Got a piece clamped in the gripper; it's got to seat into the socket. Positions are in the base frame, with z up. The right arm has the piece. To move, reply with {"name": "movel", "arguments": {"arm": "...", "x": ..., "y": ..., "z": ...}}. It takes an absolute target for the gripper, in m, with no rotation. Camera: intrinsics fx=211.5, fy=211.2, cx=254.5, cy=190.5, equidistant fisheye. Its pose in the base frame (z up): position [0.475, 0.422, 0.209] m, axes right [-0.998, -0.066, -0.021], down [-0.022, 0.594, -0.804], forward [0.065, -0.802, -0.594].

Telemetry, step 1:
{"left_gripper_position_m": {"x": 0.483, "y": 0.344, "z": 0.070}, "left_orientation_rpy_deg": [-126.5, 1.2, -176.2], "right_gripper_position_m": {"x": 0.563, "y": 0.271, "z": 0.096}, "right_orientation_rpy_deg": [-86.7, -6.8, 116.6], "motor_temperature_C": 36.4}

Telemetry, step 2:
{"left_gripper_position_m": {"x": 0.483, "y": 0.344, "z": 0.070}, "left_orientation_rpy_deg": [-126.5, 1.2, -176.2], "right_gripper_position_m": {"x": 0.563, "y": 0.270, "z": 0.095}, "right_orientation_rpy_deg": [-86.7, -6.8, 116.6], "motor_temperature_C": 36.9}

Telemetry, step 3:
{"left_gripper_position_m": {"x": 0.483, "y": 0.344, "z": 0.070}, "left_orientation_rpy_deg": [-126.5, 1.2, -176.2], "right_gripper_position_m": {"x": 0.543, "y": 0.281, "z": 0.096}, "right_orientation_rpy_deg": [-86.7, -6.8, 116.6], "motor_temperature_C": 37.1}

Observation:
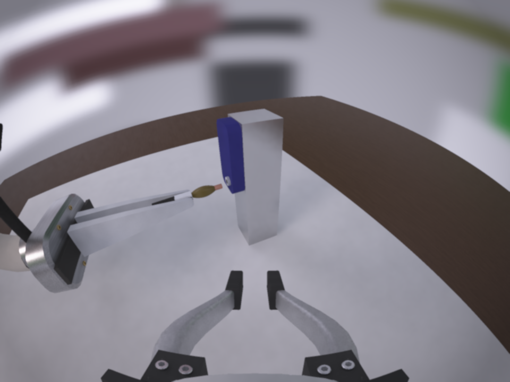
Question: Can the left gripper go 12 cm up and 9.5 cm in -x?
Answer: {"name": "movel", "arguments": {"arm": "left", "x": 0.388, "y": 0.344, "z": 0.190}}
